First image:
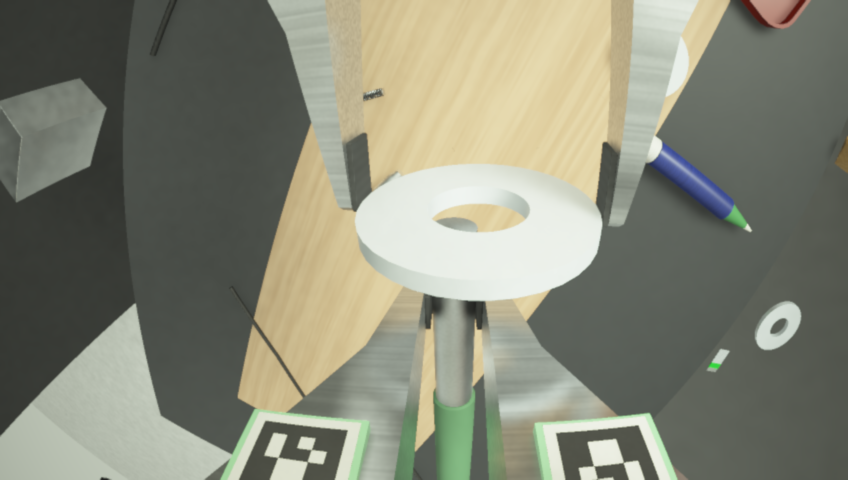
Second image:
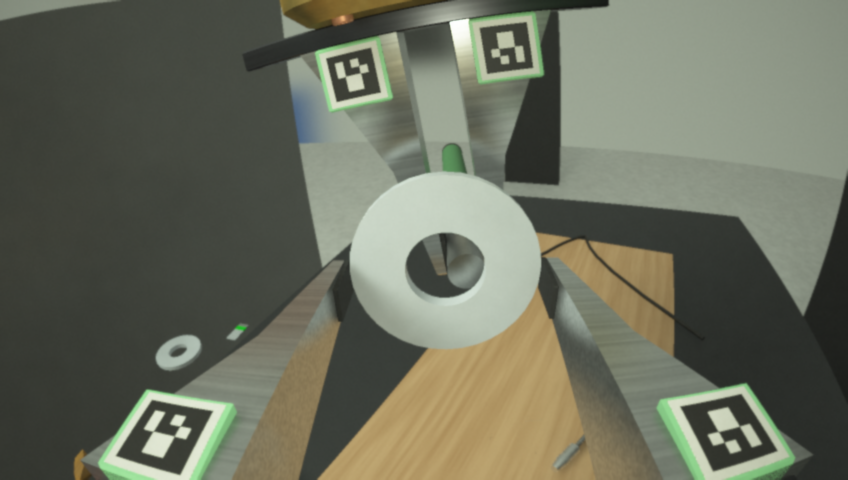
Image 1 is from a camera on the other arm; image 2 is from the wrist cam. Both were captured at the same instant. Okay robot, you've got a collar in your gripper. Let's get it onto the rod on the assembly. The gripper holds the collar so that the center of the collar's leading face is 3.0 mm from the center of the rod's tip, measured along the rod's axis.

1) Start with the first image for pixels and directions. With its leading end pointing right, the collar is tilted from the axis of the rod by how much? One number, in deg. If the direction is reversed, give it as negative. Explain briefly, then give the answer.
Leading end at x=478, y=225
10 mm back along its center line: x=478, y=181
If it were straight, that would be at x=479, y=180
The difference has a component of 0.5 px left
At about 5.0 px/mm, that's 0.5 / 5.0 = 0.1 mm
Its rear end leans asin(0.1 / 10) = 1° that way, so its leading end points right
Final answer: 1

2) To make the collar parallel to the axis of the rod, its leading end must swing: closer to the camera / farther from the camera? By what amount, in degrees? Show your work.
Leading end at x=478, y=225
10 mm back along its center line: x=478, y=181
If it were straight, that would be at x=479, y=180
The difference has a component of 0.7 px closer to the camera
At about 1.75 px/mm, that's 0.7 / 1.75 = 0.4 mm
Its rear end leans asin(0.4 / 10) = 2° that way, so its leading end points farther from the camera
Final answer: closer, 2 deg

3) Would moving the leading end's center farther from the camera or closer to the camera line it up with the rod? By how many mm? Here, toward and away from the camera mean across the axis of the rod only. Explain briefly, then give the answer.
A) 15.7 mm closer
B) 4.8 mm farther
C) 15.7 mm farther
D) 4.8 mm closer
The first image: leading end at x=478, y=225, rod at x=453, y=227
The second image: leading end at x=445, y=263, rod at x=466, y=271
Let g be the gap along the axis, d the offset away from the first image's camera, and s the offset to the right in the first image
s ≈ 5.5 mm
In the first image it looks 0.4 mm out along the axis: 0.89 g + 0.45 d - 0.01 s = 0.4
In the second image it looks -2.8 mm out along the axis: 0.47 g + 0.88 d + 0.01 s = -2.8
Solving: g = 2.9 mm, d = -4.8 mm
Final answer: B
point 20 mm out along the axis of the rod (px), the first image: x=451, y=140
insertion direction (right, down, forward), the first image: [0.04, 0.88, 0.48]
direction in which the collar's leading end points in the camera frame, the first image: [0.06, 0.86, 0.51]
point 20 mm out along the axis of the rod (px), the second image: x=471, y=310
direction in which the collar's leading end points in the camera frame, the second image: [0.03, -0.36, 0.93]
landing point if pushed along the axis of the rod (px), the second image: x=445, y=258
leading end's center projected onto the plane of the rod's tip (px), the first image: x=478, y=238

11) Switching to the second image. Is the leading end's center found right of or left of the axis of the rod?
left

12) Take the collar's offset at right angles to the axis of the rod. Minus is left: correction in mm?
5.8 mm
